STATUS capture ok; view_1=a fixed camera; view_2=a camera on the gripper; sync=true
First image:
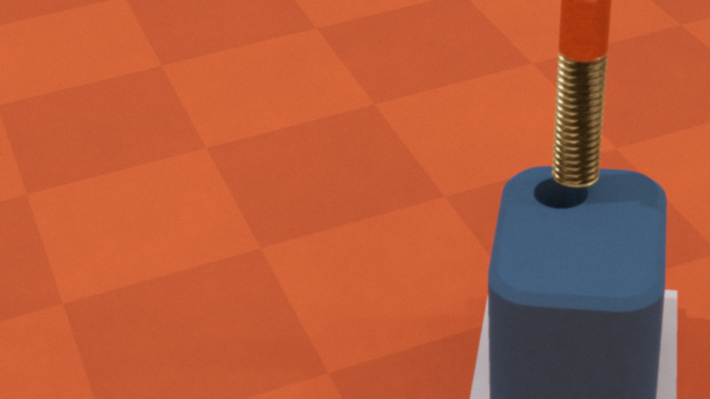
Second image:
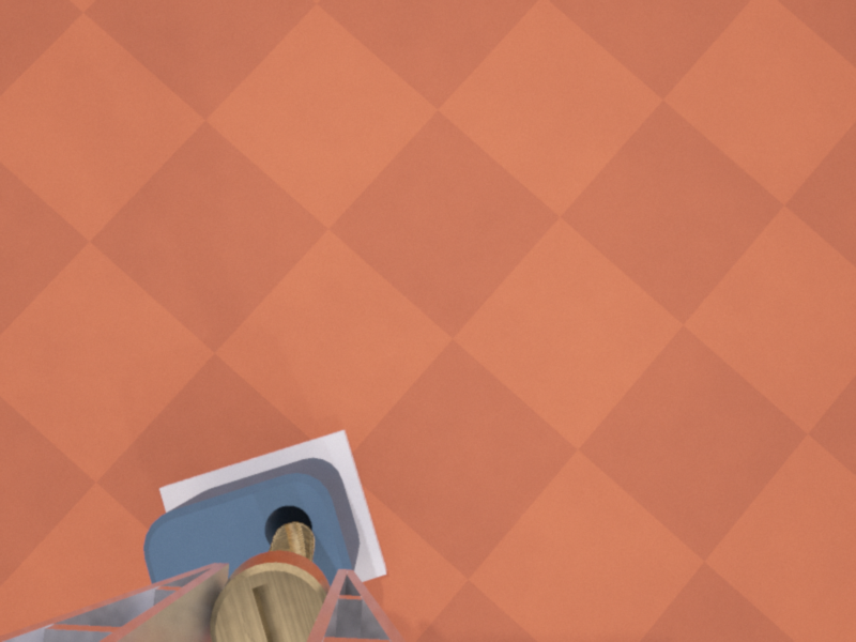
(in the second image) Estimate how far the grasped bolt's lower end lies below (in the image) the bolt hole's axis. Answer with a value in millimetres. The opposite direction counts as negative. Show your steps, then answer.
Tip at (294,543), bolt hole at (288,529)
Gap along the axis ≈ 3.6 mm
Pushed straight in, it lands at (296,539)
Its miss has a component of 10.5 px down in the image
Scale that way ≈ 4.25 px/mm
Offset = 10.5 / 4.25 = 2.5 mm
So: 2.5
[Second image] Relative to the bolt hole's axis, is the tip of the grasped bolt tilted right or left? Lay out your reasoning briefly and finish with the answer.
Tip at (294,543)
50 mm back along its center line: (276,609)
If it were straight, that would be at (252,609)
The difference has a component of 23.2 px right
At about 6.02 px/mm, that's 23.2 / 6.02 = 3.9 mm
Its tail end leans asin(3.9 / 50) = 4° that way, so its tip points left
So: Left
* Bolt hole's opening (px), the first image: (560,192)
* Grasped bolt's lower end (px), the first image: (575,177)
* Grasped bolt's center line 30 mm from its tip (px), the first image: (583,47)
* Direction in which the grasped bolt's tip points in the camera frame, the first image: [0.03, 0.85, 0.53]
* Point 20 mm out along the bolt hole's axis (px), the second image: (275,548)
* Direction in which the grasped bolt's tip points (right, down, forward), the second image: [-0.12, 0.08, 0.99]
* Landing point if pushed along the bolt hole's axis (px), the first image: (574,190)
